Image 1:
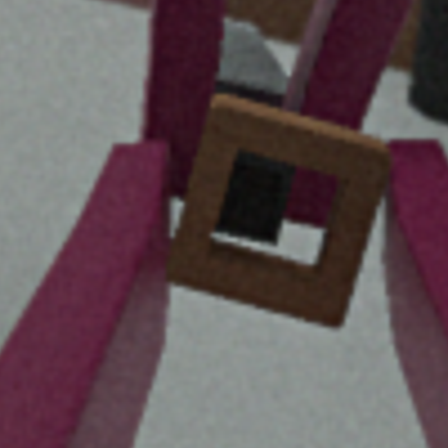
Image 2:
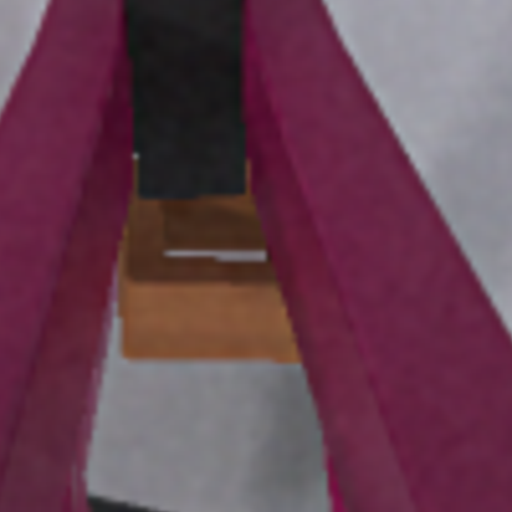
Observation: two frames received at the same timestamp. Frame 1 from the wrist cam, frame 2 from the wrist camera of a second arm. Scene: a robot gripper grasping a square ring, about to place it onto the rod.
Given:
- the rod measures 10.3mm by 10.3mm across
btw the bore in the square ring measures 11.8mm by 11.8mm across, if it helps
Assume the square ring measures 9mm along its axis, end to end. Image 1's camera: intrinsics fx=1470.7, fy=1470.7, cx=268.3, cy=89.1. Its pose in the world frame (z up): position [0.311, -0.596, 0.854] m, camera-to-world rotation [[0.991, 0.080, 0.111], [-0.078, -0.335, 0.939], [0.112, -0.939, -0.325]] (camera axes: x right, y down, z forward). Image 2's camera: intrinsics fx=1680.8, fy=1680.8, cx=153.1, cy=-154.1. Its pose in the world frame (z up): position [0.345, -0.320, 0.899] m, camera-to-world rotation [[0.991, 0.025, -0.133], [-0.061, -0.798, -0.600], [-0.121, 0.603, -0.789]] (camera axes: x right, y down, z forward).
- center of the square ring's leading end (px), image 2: [222, 217]
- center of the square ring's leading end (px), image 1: [277, 200]
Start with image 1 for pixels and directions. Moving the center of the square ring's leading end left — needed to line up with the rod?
yes
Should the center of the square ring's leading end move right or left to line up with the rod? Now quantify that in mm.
3 mm left
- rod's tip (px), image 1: [244, 197]
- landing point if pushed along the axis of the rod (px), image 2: [221, 182]
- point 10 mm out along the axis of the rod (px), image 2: [193, 253]
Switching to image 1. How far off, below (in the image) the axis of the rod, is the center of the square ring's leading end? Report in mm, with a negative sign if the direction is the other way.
-1
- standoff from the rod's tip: 4 mm
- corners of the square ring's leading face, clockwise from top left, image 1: [215, 90], [388, 139], [338, 307], [167, 260]
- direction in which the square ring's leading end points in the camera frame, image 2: [0.07, -0.90, -0.44]
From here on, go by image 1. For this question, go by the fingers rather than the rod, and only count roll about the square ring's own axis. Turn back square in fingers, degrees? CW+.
-16°
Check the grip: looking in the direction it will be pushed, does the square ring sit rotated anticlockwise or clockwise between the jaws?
It sits rotated clockwise between the jaws.
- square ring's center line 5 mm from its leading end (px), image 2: [218, 258]
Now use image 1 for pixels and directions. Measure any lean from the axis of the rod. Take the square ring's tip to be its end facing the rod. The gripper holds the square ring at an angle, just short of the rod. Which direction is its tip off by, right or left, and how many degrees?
Right, 6 degrees
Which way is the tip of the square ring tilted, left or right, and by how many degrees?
Right, 6 degrees
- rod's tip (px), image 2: [190, 174]
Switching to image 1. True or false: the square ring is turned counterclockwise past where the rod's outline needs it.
False
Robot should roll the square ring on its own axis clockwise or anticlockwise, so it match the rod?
anticlockwise
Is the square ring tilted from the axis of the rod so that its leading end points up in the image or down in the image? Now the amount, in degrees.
3° down
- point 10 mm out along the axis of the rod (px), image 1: [252, 219]
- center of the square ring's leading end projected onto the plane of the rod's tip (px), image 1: [273, 190]
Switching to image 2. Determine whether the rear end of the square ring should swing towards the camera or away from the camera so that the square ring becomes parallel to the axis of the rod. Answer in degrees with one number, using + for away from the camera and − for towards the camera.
1
